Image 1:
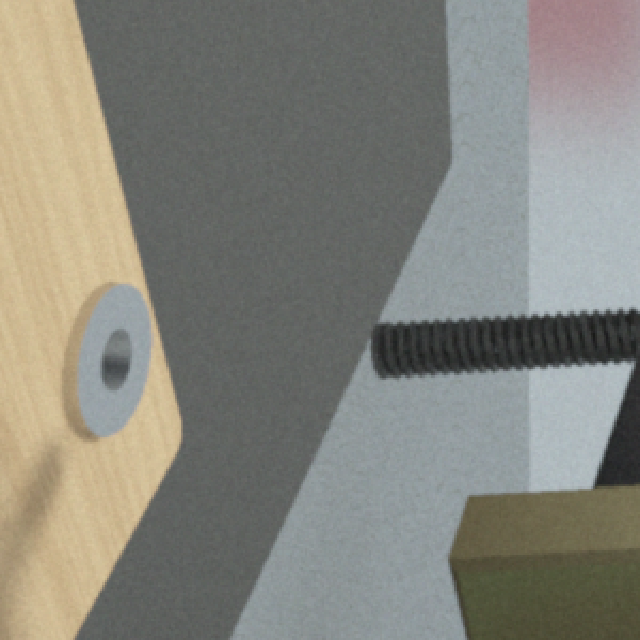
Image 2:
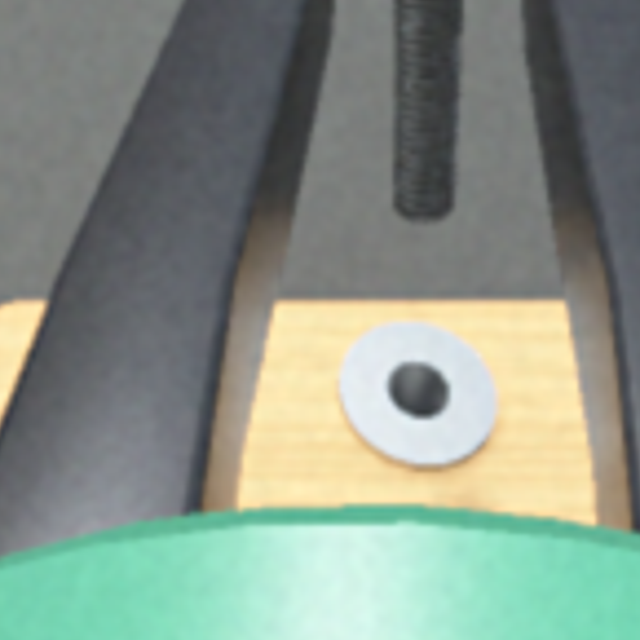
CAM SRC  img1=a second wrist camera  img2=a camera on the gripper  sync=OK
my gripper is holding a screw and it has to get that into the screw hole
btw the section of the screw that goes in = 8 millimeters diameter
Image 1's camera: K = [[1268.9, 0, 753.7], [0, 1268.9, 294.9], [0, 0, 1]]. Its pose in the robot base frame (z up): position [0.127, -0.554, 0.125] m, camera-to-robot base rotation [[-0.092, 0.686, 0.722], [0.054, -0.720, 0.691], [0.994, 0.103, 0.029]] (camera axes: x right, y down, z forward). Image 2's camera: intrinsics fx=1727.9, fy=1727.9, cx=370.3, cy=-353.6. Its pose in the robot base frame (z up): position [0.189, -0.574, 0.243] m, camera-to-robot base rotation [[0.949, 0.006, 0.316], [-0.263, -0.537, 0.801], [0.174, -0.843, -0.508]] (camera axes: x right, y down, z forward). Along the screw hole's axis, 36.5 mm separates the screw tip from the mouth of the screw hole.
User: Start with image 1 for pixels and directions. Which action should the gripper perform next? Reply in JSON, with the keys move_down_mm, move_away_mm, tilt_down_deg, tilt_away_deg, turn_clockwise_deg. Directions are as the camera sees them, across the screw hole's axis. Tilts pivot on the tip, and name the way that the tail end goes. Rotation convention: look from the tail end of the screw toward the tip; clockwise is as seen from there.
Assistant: {"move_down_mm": 4.8, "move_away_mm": 4.3, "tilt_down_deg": 9, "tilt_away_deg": 4, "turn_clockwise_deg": 0}
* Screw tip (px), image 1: (379, 351)
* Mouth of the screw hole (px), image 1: (116, 360)
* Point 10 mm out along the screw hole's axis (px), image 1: (190, 367)
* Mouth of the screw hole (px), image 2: (418, 389)
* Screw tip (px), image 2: (423, 201)
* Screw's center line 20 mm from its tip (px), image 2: (426, 77)
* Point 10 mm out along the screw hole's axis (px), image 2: (433, 341)
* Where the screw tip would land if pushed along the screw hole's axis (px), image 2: (371, 389)
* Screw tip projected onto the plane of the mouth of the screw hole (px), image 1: (107, 323)
